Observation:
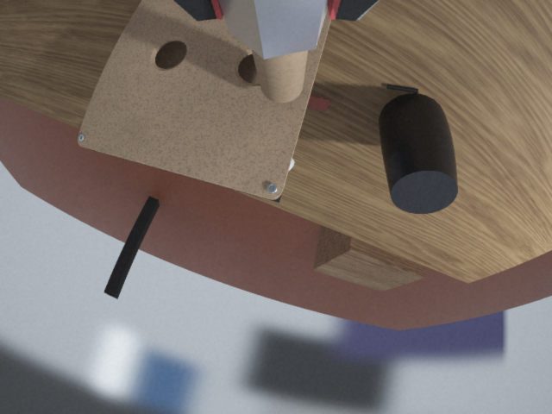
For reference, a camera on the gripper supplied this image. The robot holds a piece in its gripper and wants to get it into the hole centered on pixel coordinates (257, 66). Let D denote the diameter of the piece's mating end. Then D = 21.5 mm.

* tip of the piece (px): [281, 83]
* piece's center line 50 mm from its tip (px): [278, 22]
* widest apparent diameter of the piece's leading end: 43 px
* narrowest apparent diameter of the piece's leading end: 37 px
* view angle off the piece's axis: 26°
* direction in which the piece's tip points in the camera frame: [0.04, -0.03, 1.00]
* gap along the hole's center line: 9 mm
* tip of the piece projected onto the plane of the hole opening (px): [281, 91]

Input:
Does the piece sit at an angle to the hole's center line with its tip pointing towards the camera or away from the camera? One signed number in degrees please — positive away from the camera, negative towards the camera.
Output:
1

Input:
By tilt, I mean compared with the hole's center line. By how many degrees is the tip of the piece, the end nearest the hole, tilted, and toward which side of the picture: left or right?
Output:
2° to the right

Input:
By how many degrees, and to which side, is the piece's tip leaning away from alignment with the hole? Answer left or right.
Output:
2 degrees, right

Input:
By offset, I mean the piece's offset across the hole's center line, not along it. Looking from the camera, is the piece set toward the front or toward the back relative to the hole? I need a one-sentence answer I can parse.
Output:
It is set toward the front.

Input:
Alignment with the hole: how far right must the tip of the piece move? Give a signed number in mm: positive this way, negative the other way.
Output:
-12

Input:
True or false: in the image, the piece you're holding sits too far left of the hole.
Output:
False
